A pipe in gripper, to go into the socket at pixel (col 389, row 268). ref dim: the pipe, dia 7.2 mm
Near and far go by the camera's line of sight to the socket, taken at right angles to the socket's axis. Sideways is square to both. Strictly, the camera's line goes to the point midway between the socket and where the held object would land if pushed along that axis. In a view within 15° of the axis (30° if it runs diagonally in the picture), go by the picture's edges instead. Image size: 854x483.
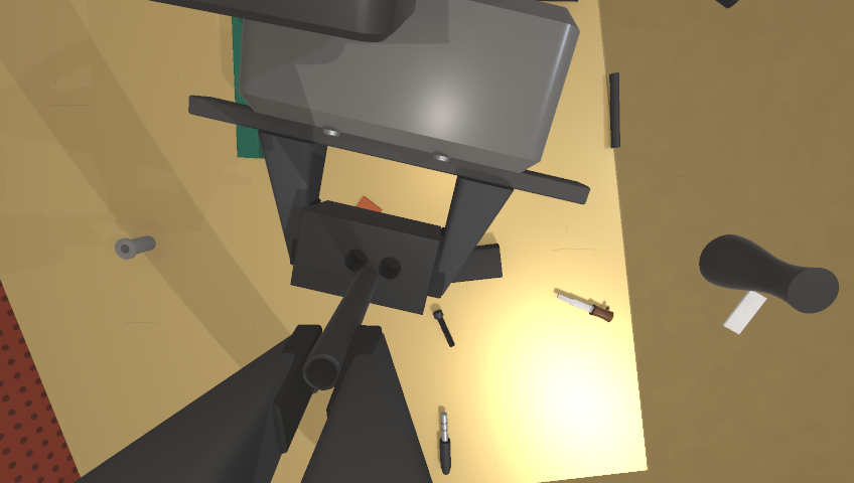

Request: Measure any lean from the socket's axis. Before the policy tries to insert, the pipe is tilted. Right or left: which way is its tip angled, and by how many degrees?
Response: Left, 2 degrees
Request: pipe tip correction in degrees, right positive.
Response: 2
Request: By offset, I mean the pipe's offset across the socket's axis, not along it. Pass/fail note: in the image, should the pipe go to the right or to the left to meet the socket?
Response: To the right
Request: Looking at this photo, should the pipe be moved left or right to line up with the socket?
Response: It should be moved right.
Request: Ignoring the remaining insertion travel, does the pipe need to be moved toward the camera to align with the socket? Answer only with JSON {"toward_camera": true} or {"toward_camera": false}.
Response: {"toward_camera": true}
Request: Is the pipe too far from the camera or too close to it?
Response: Too far from the camera, by 6 mm.
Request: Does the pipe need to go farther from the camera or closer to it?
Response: Closer to the camera, by 6 mm.
